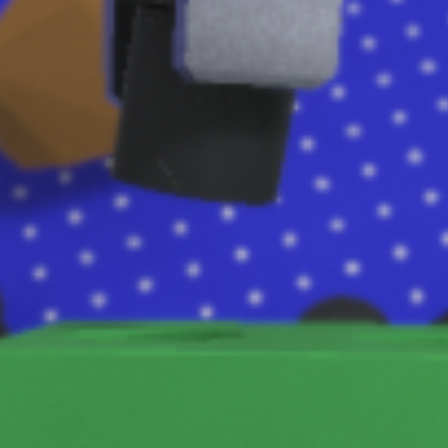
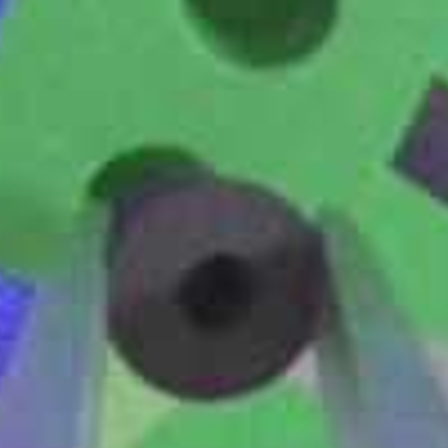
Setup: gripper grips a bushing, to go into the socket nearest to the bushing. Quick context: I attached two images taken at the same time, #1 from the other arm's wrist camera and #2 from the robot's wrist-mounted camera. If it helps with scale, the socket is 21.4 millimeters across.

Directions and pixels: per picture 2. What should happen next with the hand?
Tilt the bushing's rear end 13 degrees left and 5 degrees away from the camera, pivoting on its leading end. Shift the bushing 2.8 mm left and 4.2 mm away from the camera. Then guide it straight in.
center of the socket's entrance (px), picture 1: (150, 334)
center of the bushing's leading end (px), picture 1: (193, 186)
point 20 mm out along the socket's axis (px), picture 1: (152, 164)
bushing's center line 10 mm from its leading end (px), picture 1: (207, 102)
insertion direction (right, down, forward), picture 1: [-0.02, 0.99, 0.17]
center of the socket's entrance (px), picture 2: (154, 219)
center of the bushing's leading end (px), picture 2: (174, 238)
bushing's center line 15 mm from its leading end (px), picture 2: (202, 274)
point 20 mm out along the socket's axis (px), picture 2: (151, 275)
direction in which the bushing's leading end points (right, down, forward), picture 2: [-0.21, -0.30, 0.93]
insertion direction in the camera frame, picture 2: [0.02, -0.39, 0.92]
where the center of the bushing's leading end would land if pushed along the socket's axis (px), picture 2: (175, 192)
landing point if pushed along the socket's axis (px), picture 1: (191, 334)
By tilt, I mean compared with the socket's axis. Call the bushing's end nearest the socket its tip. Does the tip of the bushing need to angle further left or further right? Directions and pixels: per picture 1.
Further right
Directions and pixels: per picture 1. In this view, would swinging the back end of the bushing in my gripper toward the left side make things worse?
No
